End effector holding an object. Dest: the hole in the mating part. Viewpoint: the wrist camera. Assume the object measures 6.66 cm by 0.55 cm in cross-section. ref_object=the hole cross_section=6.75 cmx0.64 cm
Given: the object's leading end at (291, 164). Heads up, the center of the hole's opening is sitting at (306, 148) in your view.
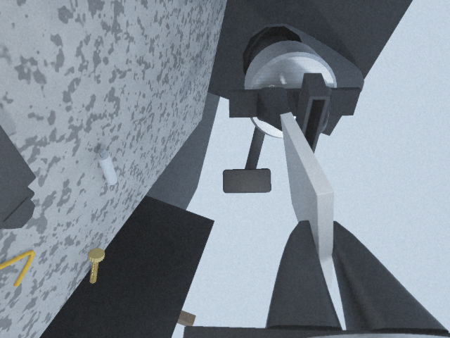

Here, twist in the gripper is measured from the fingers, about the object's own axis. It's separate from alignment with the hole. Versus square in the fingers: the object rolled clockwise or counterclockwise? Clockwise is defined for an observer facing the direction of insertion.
counterclockwise
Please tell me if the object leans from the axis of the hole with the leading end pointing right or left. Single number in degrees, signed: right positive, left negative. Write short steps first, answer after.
Leading end at (291, 164)
50 mm back along its center line: (319, 234)
If it were straight, that would be at (300, 243)
The difference has a component of 20.0 px right
At about 2.37 px/mm, that's 20.0 / 2.37 = 8.4 mm
Its back end leans asin(8.4 / 50) = 10° that way, so its leading end points left
=> -10
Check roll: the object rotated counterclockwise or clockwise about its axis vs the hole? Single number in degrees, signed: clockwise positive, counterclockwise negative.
-12
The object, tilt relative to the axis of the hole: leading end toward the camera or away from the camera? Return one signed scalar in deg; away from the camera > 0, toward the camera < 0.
6
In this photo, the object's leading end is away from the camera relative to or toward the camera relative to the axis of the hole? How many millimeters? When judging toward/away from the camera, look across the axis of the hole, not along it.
3.4 mm toward
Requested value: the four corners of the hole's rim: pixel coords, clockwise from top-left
(312, 99), (325, 100), (302, 184), (293, 183)
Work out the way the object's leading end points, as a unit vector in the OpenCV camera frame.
[-0.05, -0.63, 0.78]
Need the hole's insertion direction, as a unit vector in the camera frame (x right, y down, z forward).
[0.09, -0.73, 0.67]
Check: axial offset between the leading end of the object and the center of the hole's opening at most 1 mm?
no
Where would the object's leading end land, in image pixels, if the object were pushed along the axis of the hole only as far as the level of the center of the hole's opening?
(289, 147)
